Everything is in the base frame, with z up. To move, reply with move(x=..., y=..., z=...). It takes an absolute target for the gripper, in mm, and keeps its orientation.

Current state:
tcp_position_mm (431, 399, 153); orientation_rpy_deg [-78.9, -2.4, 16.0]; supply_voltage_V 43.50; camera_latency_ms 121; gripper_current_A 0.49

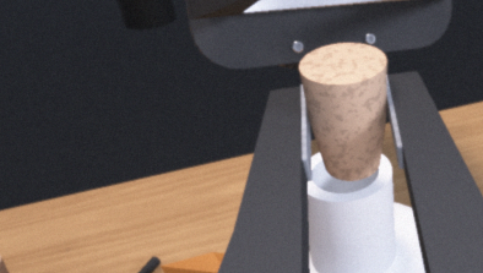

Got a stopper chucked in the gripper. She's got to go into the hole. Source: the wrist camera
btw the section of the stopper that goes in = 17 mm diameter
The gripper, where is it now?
(431, 399, 153)
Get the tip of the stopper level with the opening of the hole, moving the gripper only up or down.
move(x=431, y=399, z=144)
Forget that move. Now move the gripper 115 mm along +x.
move(x=546, y=399, z=153)
